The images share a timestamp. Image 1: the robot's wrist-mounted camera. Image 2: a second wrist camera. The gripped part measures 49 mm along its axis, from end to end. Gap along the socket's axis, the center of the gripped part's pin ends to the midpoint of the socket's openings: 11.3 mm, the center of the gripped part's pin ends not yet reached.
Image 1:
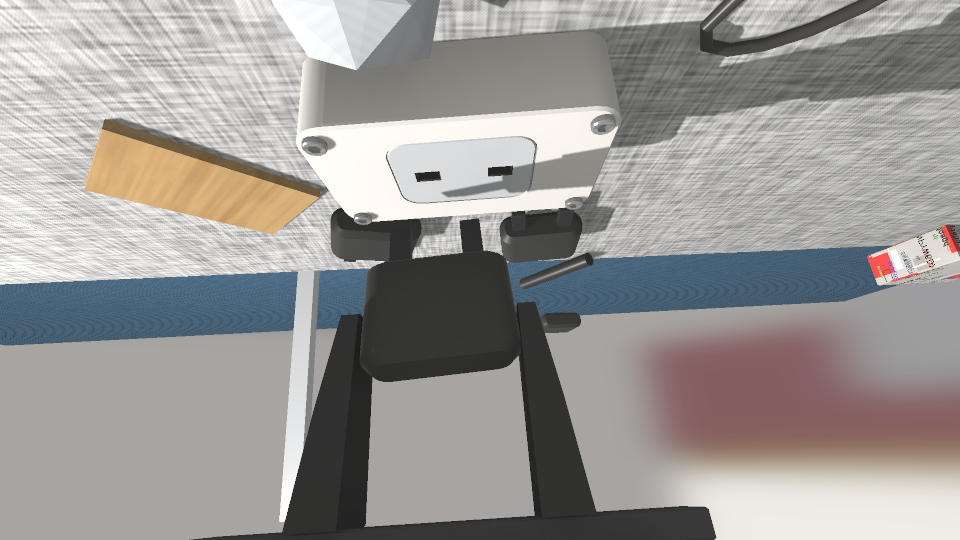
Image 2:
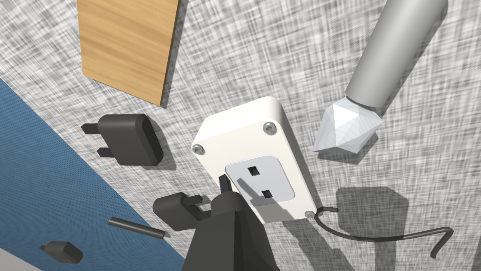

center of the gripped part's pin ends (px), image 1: [435, 226]
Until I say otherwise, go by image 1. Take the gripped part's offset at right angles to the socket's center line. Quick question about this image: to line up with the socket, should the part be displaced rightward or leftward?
It should be displaced rightward.
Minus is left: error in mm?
-9.7 mm
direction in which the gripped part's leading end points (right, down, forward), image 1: [-0.10, -0.78, 0.62]
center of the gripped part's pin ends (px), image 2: [233, 190]
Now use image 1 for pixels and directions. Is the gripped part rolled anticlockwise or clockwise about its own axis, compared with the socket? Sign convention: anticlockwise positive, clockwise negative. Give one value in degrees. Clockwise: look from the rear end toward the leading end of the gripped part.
0
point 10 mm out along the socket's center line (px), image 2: [259, 196]
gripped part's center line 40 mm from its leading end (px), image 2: [248, 258]
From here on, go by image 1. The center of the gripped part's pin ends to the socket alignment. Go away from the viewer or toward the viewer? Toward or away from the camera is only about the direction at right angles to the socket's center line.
toward
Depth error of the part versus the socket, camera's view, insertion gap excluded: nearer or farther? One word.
farther
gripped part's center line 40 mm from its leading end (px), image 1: [440, 334]
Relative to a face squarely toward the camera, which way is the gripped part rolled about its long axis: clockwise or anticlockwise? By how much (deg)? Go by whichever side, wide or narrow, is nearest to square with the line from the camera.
anticlockwise, 6°
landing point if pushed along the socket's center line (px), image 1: [434, 195]
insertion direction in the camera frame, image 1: [-0.06, -0.94, 0.32]
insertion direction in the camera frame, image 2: [0.14, -0.60, 0.79]
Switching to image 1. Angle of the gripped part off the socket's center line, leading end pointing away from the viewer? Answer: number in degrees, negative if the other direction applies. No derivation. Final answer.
20
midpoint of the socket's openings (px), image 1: [464, 173]
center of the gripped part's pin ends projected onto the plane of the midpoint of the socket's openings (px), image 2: [236, 175]
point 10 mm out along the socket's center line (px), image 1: [466, 203]
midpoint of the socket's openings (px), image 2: [260, 183]
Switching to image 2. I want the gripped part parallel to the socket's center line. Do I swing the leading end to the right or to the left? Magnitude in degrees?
right, 19°
